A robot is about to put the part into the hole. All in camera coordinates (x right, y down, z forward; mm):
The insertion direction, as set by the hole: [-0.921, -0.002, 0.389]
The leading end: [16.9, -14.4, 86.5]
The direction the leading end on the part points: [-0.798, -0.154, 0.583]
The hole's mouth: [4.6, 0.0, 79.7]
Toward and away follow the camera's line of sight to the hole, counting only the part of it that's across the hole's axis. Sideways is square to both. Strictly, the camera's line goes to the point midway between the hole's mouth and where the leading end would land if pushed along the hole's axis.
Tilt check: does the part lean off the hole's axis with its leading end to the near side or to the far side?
far side
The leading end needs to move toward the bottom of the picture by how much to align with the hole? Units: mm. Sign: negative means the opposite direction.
13.4
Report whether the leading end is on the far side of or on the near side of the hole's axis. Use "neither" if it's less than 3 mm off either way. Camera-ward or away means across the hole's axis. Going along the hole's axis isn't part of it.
far side
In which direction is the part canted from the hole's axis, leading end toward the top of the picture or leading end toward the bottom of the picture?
up
